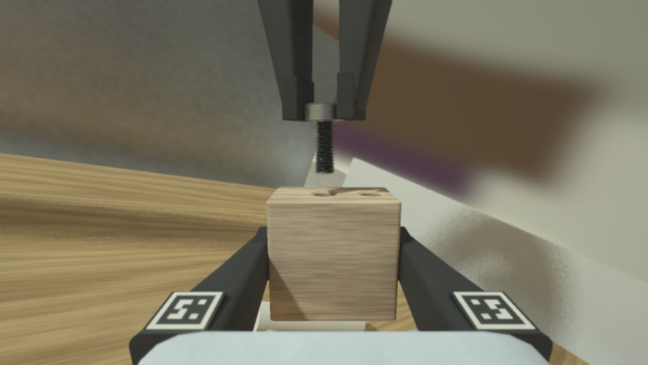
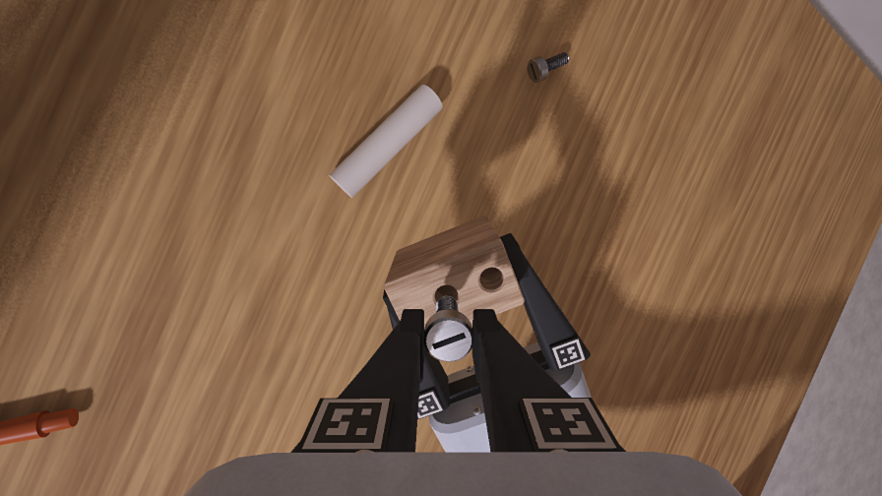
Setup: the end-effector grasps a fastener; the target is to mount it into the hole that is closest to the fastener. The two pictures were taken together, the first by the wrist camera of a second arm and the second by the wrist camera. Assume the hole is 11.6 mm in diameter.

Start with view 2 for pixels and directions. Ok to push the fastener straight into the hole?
Yes. It's lined up and straight, so slide it straight in.
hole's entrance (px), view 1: (324, 193)
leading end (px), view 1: (324, 172)
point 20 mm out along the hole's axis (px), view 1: (324, 153)
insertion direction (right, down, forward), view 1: [0.00, 0.99, 0.17]
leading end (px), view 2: (447, 305)
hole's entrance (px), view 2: (446, 296)
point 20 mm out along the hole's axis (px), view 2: (447, 314)
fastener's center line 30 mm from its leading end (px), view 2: (448, 337)
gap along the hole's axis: 10.4 mm
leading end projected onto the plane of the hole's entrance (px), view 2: (446, 296)
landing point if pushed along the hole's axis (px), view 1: (324, 193)
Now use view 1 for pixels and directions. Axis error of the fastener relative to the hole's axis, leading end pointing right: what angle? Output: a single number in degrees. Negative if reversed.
0
